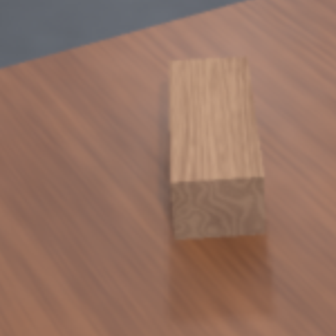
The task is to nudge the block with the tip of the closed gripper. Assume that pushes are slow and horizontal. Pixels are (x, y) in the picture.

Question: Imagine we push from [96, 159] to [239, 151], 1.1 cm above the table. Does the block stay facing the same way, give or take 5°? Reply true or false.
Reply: false
